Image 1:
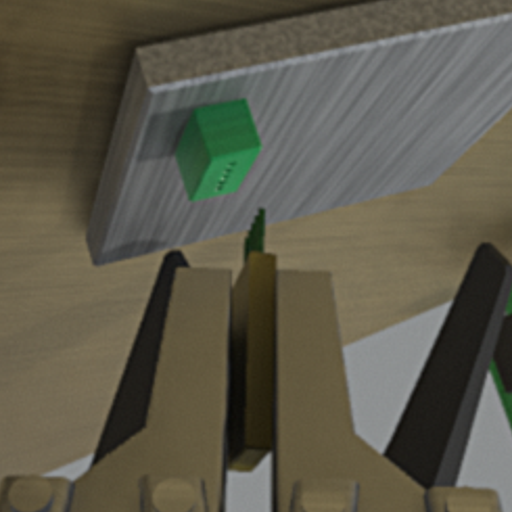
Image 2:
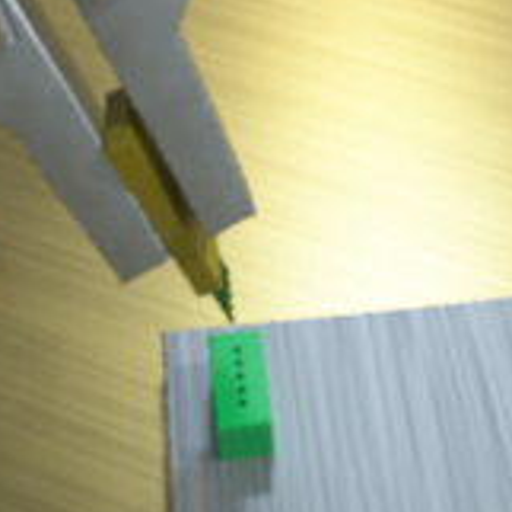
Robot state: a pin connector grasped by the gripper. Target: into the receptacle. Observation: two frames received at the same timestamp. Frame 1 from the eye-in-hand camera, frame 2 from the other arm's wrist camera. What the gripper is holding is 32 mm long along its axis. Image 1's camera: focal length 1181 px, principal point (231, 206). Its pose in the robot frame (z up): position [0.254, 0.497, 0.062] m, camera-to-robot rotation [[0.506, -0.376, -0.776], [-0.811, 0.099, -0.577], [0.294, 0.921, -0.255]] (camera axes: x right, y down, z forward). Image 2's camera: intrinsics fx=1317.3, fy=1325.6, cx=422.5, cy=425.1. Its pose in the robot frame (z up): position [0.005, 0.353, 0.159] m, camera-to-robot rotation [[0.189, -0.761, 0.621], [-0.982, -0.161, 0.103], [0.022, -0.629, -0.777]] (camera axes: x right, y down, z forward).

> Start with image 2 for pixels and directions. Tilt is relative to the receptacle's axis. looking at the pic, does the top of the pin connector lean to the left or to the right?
left

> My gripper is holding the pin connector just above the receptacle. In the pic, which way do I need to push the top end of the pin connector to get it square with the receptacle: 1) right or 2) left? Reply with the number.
1

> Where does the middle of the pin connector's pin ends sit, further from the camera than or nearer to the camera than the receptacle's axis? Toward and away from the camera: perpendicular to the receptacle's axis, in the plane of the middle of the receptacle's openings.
Further

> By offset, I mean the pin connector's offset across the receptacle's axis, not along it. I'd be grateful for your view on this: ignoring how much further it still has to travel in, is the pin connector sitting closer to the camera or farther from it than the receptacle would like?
farther

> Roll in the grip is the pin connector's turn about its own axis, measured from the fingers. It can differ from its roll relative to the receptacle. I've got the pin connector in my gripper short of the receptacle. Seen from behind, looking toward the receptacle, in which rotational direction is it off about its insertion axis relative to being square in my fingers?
Clockwise

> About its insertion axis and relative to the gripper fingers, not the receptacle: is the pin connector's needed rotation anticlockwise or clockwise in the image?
anticlockwise

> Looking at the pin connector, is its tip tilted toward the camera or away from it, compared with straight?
toward
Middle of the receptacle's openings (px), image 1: (224, 177)
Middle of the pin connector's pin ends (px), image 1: (254, 224)
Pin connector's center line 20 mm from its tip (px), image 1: (251, 365)
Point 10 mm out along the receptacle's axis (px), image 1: (245, 241)
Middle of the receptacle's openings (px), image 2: (239, 375)
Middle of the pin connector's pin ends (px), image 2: (230, 297)
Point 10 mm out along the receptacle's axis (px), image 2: (232, 328)
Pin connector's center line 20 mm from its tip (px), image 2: (163, 192)
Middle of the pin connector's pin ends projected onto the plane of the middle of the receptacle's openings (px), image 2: (236, 342)
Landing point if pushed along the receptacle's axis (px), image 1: (234, 161)
